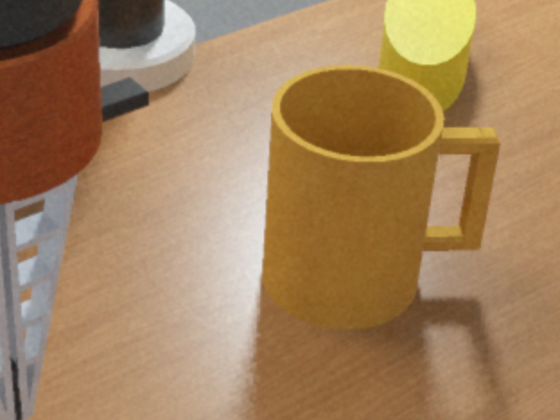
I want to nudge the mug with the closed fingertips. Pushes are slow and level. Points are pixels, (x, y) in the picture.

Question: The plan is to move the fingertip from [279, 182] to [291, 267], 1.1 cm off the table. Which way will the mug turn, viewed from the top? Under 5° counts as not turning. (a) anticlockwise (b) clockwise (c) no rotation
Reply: a

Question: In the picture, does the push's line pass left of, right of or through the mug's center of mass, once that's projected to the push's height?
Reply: Left of it

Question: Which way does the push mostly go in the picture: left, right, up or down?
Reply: down
